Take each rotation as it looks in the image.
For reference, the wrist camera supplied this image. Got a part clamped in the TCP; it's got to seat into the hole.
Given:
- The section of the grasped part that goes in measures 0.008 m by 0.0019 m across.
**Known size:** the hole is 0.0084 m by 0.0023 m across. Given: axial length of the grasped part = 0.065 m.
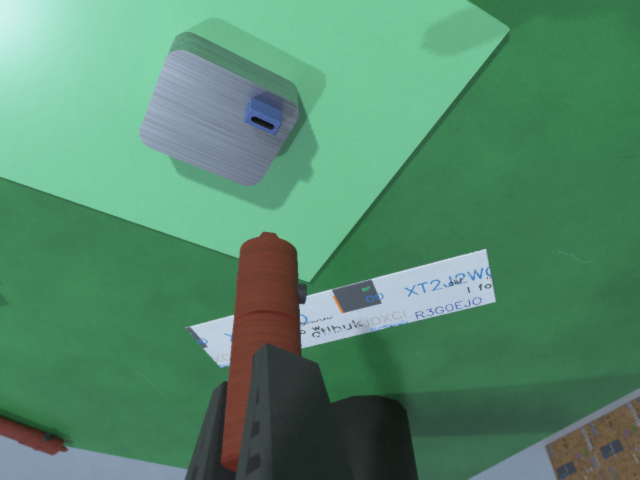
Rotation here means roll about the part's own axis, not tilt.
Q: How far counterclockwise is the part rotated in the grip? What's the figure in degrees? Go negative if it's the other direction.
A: 25
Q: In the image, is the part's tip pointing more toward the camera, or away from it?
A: Away
